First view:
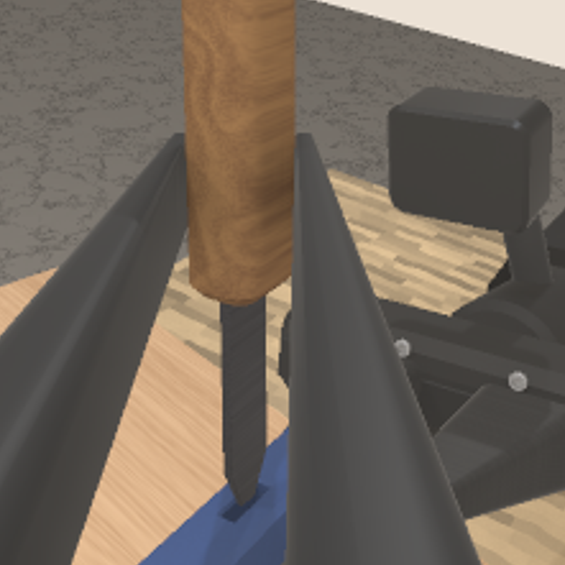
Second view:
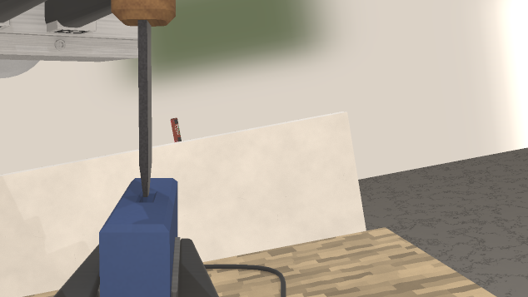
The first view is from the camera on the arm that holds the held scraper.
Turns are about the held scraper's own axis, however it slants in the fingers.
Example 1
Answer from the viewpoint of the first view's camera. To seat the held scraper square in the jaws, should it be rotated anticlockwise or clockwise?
anticlockwise
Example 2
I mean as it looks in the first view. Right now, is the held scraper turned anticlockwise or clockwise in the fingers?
clockwise
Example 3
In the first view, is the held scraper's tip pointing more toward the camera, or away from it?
away
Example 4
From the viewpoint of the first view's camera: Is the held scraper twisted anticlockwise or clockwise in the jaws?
clockwise
